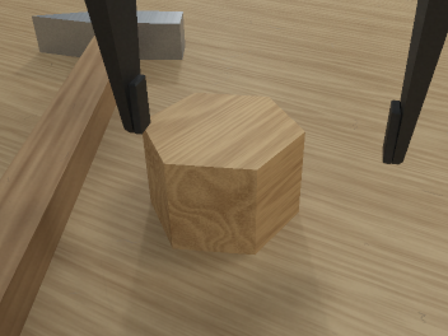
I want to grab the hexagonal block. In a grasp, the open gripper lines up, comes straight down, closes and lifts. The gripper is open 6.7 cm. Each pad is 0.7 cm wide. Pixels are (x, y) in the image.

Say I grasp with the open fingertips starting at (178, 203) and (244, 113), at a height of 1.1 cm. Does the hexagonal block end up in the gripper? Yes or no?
No
